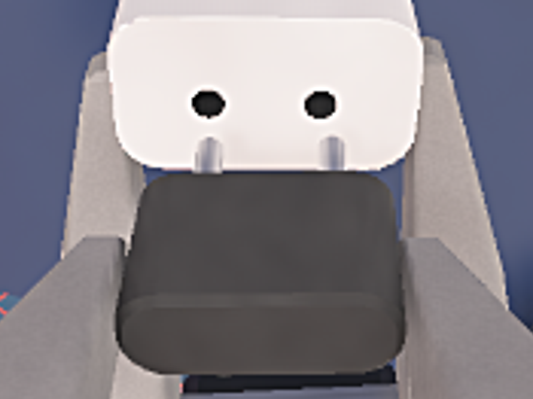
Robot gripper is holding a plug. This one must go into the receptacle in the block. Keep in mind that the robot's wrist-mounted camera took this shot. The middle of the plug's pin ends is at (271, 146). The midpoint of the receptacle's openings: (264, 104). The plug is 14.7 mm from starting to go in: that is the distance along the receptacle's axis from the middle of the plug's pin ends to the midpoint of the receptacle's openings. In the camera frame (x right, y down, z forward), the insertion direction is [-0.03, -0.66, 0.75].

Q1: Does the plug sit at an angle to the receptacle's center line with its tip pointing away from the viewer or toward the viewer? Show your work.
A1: If it were straight, the plug would be seen about 35° from end-on
It's seen about 36° from end-on
Its back end leans 36 - 35 = 1° away from the viewer, so its tip points toward the viewer
=> Toward
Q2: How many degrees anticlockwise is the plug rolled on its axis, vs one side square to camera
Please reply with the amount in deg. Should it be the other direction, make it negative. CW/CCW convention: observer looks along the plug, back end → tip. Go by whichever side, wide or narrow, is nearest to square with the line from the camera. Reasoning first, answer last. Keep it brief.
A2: Across its tip, its midline runs from (197, 147) to (344, 145)
Square to the camera, that would run from (197, 141) to (344, 150)
So it's rolled about 5° anticlockwise
=> 5
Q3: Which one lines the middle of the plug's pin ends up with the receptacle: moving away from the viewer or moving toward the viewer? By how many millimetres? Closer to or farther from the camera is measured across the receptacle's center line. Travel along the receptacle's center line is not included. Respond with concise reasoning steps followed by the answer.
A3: Tip at (271, 146), receptacle at (264, 104)
Gap along the axis ≈ 14.7 mm
Pushed straight in, it lands at (270, 96)
Its miss has a component of 8.3 px toward the viewer
Scale that way ≈ 5.09 px/mm
Offset = 8.3 / 5.09 = 1.6 mm
=> 1.6 mm away
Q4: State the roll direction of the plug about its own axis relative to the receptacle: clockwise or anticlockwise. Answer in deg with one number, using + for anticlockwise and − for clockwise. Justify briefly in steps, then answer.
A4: Across its tip, its midline runs from (197, 147) to (344, 145)
Matched to the receptacle, that would run from (197, 143) to (344, 148)
So it's rolled about 3° anticlockwise
=> 3
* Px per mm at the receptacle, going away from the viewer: 5.1
